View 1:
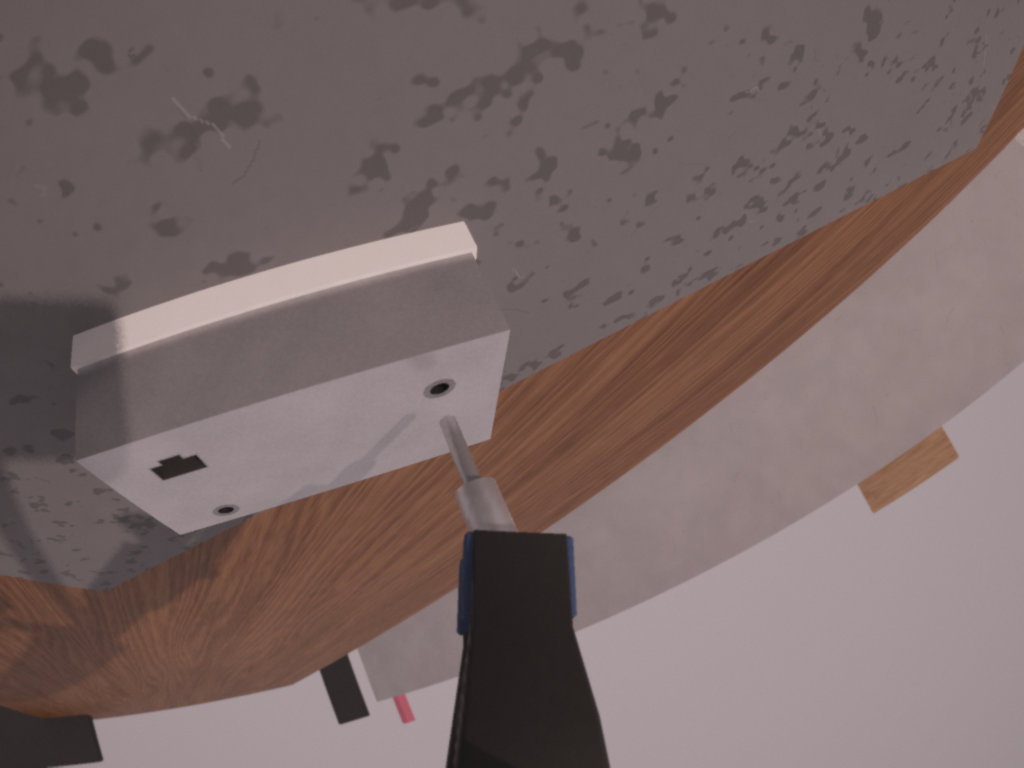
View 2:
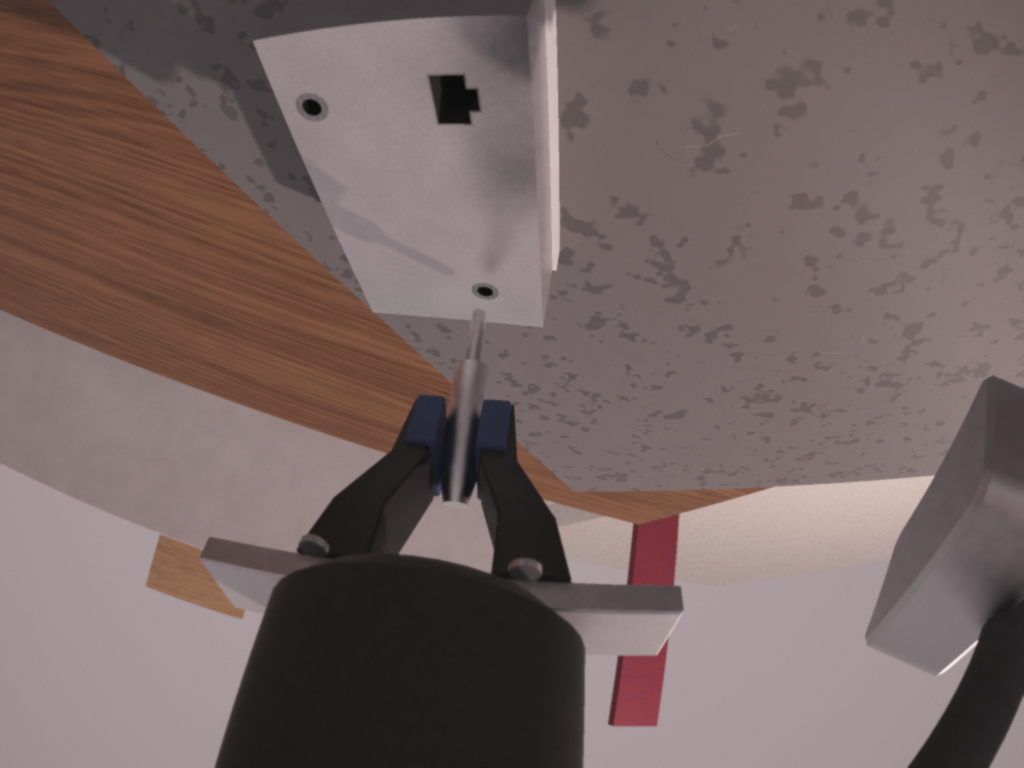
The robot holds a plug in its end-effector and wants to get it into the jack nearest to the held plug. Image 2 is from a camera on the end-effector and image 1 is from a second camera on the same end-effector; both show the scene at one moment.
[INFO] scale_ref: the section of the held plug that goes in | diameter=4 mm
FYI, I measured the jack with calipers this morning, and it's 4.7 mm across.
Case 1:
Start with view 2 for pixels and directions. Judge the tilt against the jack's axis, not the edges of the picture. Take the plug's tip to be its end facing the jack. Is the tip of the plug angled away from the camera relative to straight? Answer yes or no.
yes
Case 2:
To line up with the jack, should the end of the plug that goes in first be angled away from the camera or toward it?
toward
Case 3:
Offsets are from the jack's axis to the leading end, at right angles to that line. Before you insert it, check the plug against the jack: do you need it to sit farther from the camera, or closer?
Farther
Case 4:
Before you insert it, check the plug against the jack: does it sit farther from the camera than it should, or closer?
Closer
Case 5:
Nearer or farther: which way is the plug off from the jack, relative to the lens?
Nearer
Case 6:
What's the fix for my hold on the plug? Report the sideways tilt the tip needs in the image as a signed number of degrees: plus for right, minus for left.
5°
